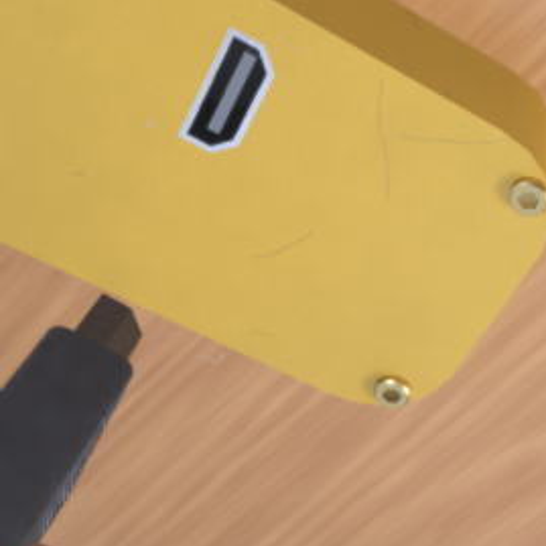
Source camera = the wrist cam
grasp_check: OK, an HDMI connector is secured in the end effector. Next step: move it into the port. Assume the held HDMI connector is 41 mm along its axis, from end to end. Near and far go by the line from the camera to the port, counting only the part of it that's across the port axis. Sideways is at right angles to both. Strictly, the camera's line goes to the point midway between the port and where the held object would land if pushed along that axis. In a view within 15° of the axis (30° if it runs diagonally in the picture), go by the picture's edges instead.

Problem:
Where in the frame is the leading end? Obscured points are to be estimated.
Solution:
(100, 359)

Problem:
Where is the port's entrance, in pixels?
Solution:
(229, 96)

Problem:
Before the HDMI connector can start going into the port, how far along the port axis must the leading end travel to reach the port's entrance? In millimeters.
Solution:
42 mm

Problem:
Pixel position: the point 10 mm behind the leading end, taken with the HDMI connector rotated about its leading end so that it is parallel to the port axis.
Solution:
(63, 432)

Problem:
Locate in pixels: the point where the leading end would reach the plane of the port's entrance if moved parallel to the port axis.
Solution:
(214, 128)

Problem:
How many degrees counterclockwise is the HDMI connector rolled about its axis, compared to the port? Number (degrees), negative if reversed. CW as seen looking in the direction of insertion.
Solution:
0

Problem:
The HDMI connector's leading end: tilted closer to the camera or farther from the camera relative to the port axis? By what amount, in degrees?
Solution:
3° farther

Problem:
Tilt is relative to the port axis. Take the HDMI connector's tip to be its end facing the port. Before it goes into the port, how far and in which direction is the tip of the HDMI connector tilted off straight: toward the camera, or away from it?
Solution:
3° away from the camera

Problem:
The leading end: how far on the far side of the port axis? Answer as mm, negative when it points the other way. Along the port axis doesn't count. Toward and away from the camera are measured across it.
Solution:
5

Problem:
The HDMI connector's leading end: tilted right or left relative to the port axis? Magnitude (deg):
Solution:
5° right

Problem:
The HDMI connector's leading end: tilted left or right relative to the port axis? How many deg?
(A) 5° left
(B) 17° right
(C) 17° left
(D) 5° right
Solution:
D
